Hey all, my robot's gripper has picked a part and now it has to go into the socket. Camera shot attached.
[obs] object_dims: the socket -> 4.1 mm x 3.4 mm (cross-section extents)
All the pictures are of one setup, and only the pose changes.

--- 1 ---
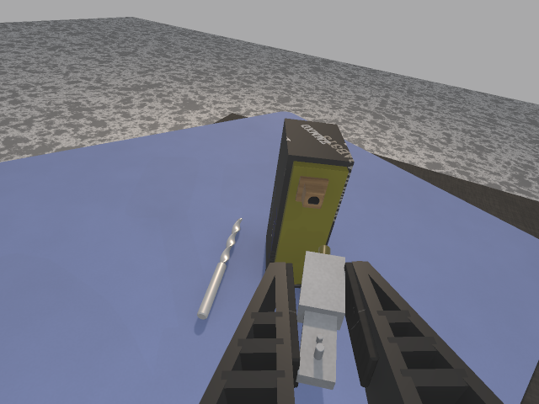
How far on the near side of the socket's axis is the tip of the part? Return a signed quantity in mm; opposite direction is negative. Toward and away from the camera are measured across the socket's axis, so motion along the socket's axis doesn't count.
1

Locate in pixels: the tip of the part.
(324, 249)

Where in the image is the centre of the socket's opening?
(313, 201)

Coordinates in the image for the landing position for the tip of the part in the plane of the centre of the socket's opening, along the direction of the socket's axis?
(314, 198)

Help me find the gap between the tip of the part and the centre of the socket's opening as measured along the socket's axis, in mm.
27 mm

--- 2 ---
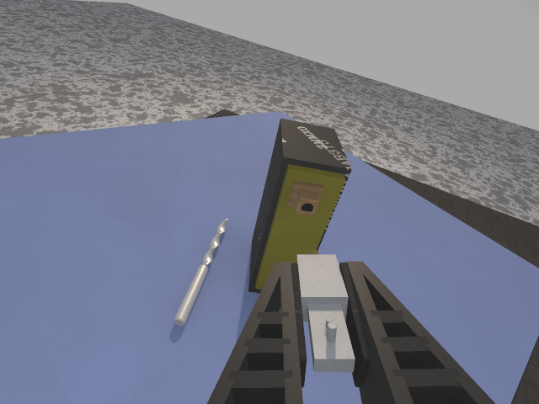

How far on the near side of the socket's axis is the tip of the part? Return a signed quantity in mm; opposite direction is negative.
-3

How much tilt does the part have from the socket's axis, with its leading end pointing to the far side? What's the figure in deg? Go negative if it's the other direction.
12

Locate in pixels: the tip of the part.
(313, 254)

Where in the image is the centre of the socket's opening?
(307, 208)

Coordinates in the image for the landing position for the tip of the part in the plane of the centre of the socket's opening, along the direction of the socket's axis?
(307, 214)

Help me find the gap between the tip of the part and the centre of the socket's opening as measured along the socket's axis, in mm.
20 mm

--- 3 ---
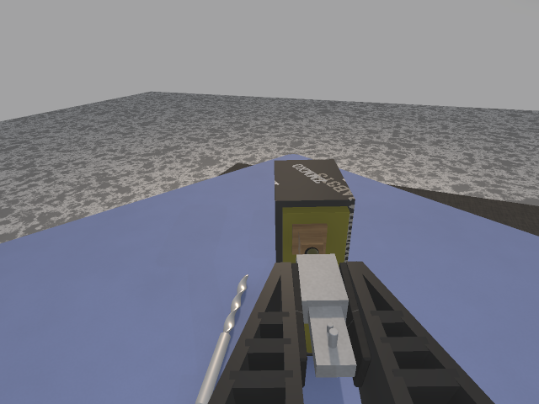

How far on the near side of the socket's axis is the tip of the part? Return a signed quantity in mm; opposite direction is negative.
0

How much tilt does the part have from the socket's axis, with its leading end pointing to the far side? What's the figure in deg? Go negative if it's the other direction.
0

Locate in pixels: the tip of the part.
(312, 253)

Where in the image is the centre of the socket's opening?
(311, 253)

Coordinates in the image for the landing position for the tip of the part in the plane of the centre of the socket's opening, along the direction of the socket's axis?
(312, 252)

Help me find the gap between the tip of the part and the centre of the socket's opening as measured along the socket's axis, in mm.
0 mm

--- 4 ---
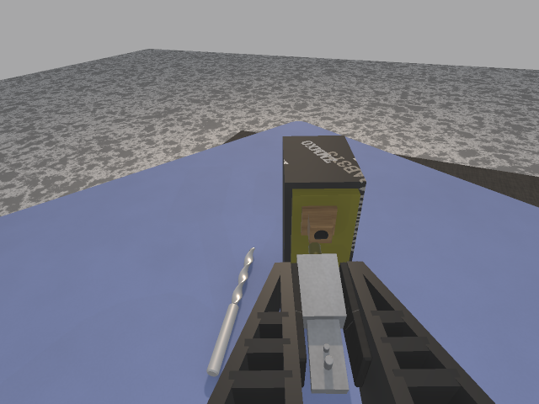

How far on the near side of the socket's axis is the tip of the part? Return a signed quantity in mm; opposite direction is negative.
0

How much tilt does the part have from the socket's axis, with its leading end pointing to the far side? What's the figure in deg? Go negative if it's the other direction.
-11

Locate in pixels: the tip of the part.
(314, 245)

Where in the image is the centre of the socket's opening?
(321, 235)

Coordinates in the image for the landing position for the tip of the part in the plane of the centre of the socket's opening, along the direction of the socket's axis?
(312, 237)

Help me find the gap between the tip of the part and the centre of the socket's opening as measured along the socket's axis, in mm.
4 mm

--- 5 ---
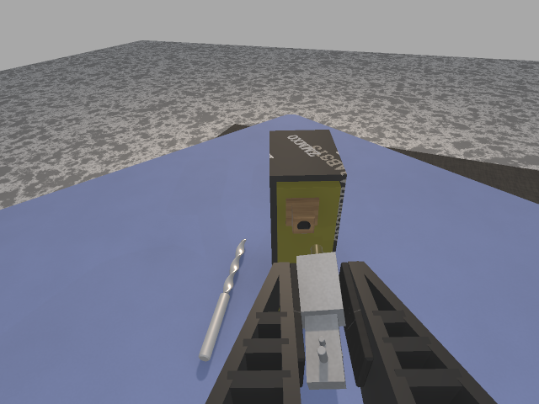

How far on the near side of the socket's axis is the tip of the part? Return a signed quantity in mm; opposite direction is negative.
-1

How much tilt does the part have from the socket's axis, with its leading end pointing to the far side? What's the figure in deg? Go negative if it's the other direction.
-2

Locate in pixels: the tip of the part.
(316, 248)

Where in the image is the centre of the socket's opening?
(303, 226)

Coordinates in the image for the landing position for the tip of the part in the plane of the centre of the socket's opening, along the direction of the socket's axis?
(312, 228)

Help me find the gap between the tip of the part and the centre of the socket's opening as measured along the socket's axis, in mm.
9 mm

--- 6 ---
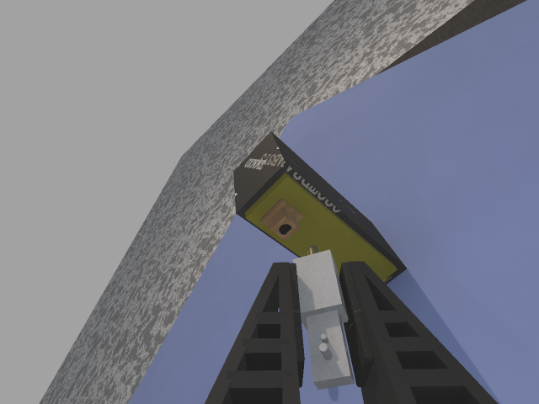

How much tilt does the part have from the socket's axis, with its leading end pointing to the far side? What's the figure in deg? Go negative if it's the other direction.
-4

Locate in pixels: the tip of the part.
(312, 249)

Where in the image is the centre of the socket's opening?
(285, 229)

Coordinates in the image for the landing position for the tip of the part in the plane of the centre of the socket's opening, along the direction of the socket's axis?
(303, 227)

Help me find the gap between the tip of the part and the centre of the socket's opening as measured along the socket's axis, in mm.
12 mm

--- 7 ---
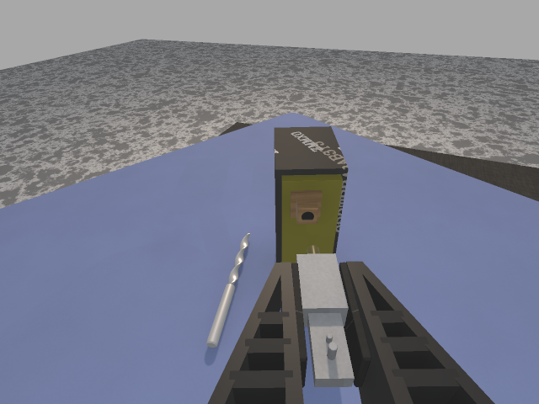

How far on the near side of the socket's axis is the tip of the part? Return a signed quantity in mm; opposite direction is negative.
0

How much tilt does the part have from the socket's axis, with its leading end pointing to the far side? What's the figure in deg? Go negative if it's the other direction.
0

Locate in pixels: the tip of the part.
(312, 249)

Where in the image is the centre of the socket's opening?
(307, 216)

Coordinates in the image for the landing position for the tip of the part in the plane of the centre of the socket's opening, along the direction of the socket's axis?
(307, 216)

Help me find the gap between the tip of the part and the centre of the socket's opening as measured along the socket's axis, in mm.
16 mm
